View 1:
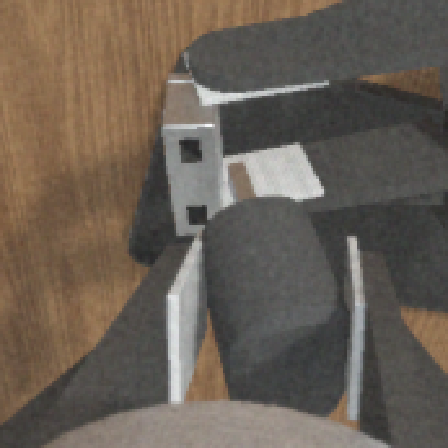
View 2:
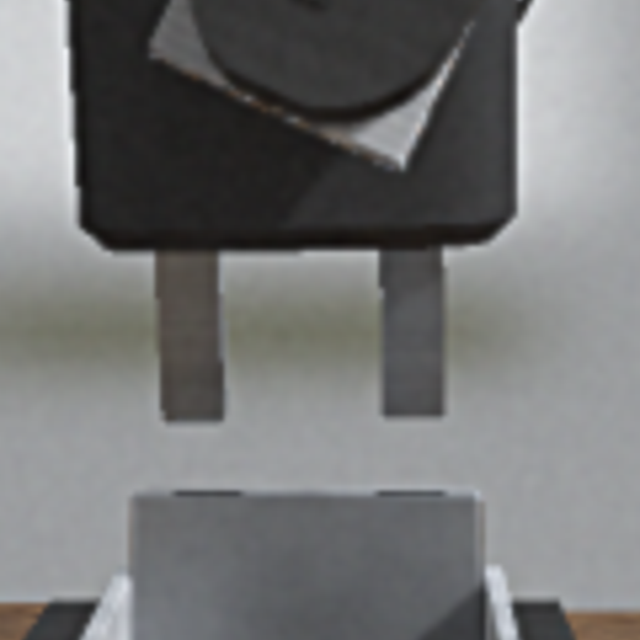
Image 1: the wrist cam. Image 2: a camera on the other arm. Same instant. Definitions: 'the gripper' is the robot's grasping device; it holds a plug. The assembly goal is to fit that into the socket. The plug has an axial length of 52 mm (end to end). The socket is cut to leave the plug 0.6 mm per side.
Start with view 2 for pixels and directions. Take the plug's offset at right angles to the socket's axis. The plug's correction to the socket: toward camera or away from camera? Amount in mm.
Away from camera, 10.8 mm.
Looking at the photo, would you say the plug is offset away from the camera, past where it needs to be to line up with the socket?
No
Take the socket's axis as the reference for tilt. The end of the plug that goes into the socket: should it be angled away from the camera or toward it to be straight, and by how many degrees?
Toward the camera, 12°
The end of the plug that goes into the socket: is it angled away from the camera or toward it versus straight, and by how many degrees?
Away from the camera, 12°
